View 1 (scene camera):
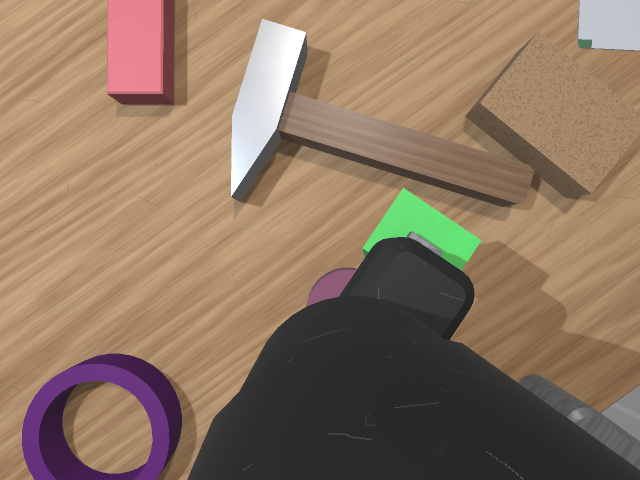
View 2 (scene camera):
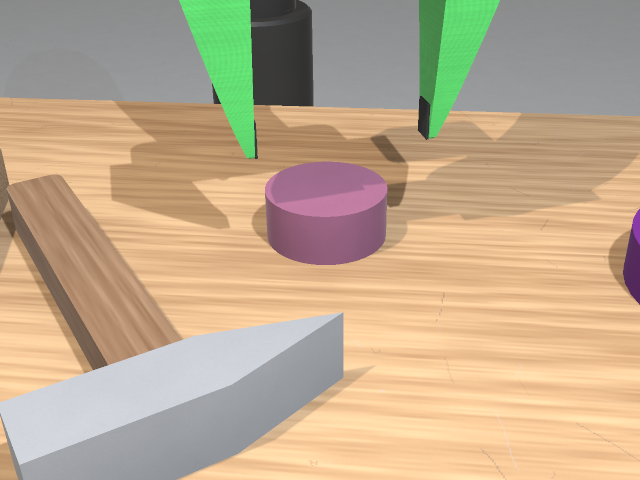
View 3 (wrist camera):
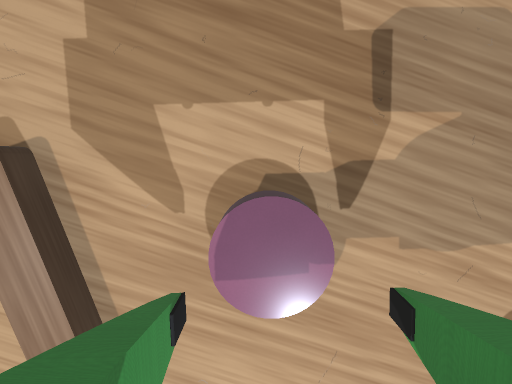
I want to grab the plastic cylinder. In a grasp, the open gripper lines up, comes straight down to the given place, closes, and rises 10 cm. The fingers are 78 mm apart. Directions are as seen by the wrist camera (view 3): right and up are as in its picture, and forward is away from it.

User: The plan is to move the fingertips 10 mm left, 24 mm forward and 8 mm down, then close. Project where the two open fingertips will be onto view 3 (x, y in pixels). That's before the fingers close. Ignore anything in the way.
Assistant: [176, 304] and [344, 300]

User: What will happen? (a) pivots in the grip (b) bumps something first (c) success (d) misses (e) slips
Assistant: d

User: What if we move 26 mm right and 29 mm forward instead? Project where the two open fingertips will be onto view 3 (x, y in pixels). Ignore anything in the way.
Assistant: [253, 283] and [416, 279]

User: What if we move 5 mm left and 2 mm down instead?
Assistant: [172, 310] and [375, 305]
